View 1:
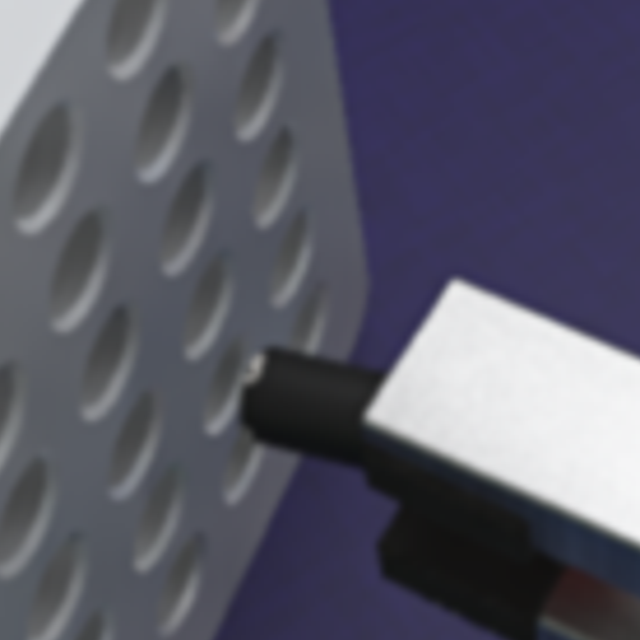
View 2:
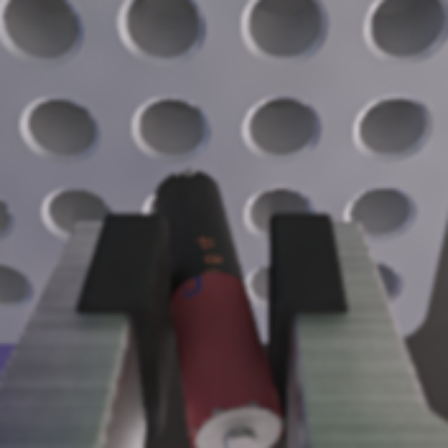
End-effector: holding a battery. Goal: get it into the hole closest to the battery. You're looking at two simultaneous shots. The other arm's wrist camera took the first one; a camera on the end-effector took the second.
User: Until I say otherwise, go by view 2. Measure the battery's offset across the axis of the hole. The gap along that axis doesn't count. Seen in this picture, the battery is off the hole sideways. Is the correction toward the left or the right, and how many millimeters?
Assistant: Toward the left, 3.9 mm
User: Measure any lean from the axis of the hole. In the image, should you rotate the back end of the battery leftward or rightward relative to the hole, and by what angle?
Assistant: Leftward, 11.0°
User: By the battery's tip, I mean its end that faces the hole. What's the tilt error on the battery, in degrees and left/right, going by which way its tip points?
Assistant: 11.0° left
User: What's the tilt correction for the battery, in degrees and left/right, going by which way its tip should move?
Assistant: 11.0° right
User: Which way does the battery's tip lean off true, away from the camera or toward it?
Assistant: Away
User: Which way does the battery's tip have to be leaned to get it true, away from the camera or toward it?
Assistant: Toward
